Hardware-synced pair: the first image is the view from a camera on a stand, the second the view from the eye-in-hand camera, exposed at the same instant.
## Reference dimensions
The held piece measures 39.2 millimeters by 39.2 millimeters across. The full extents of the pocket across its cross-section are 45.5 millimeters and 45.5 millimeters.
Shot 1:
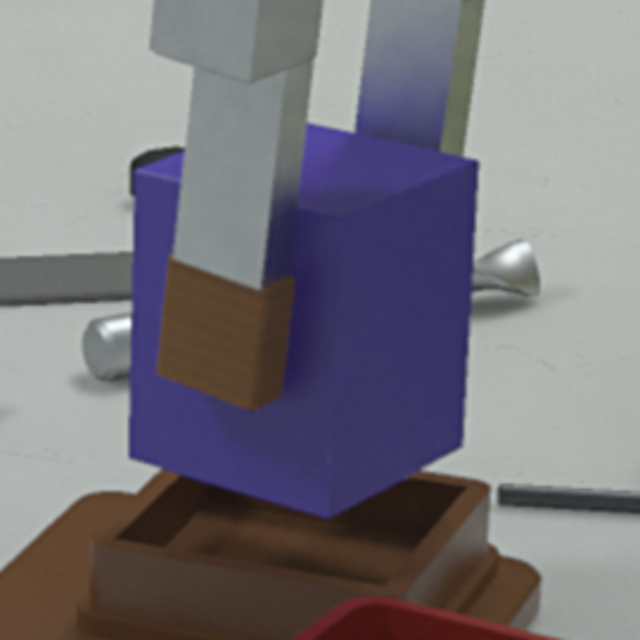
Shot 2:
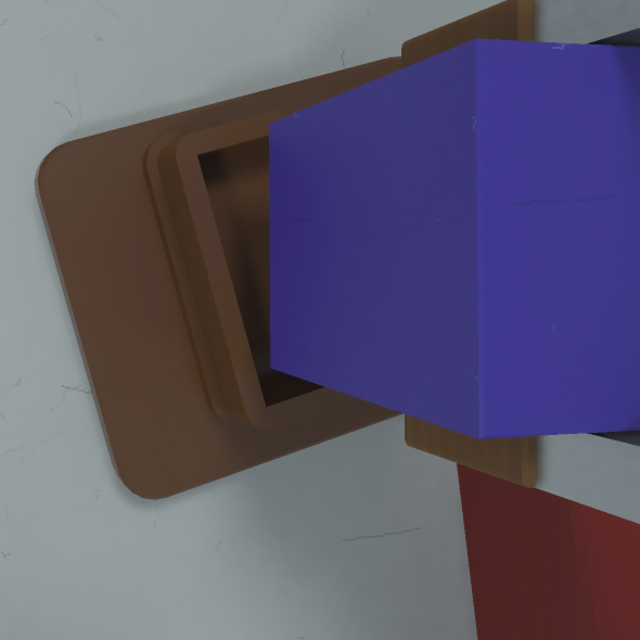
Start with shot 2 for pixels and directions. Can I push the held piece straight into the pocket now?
Not yet. Twist the held piece 16 degrees anticlockwise, as seen from its tail end. Then guide it straight in.
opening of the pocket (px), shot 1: [293, 512]
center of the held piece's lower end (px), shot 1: [295, 454]
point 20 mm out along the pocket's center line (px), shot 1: [298, 398]
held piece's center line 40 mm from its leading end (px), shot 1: [305, 222]
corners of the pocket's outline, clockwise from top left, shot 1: [113, 539], [210, 444], [468, 486], [384, 586]
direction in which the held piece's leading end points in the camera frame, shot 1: [0.01, 0.93, 0.36]
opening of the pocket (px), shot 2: [348, 246]
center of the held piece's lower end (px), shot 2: [380, 245]
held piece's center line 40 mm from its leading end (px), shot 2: [575, 240]
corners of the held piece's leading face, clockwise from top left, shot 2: [267, 124], [485, 129], [487, 360], [269, 367]
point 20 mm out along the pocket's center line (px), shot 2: [415, 244]
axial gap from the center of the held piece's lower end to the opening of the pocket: 0.0103 m
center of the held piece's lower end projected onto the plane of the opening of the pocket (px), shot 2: [348, 246]
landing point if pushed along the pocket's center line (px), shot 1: [293, 512]
